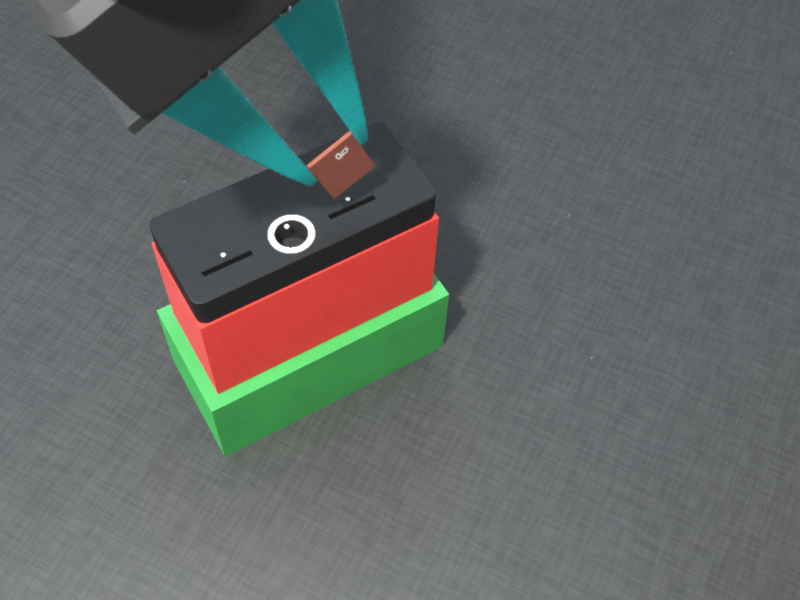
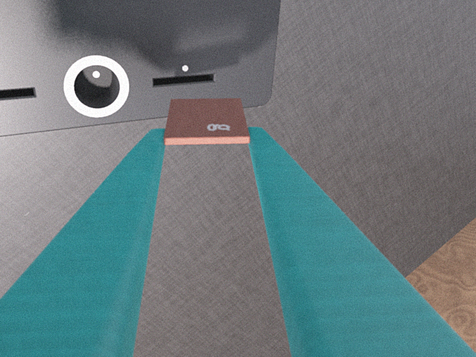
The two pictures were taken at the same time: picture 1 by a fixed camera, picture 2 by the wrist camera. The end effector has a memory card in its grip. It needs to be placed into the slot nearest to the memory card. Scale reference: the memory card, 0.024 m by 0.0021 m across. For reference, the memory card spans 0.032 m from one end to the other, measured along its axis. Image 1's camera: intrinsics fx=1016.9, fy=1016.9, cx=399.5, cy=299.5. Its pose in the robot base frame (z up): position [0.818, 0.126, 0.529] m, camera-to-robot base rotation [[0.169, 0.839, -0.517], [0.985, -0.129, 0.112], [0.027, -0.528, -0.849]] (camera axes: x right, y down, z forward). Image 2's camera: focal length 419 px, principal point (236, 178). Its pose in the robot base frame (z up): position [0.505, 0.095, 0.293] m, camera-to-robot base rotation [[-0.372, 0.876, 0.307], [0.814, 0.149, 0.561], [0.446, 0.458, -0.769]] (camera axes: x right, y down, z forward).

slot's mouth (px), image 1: (352, 206)
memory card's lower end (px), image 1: (353, 181)
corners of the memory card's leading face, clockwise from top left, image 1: (332, 196), (373, 163), (375, 166), (334, 199)
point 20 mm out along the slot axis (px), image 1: (352, 179)
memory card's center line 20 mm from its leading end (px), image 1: (338, 162)
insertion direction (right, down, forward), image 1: [-0.03, 0.53, 0.85]
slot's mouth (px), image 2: (185, 80)
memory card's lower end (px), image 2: (206, 101)
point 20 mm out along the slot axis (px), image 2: (205, 96)
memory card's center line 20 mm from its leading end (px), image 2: (206, 124)
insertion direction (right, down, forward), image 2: [-0.45, -0.46, 0.77]
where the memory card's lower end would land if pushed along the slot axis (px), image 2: (185, 84)
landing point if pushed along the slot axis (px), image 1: (354, 208)
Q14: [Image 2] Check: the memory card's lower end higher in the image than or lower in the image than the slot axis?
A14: lower
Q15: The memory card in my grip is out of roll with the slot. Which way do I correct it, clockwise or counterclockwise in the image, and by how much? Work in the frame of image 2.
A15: Clockwise, by 3°.
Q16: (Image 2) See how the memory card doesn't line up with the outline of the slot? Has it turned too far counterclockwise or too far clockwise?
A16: counterclockwise
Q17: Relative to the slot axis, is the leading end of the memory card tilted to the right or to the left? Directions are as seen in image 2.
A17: right
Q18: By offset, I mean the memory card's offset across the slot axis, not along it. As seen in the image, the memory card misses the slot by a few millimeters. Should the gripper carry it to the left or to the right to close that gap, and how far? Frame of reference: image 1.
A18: To the left, 0.8 mm
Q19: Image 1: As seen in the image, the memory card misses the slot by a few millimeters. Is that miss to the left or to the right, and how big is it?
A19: To the right, 0.8 mm
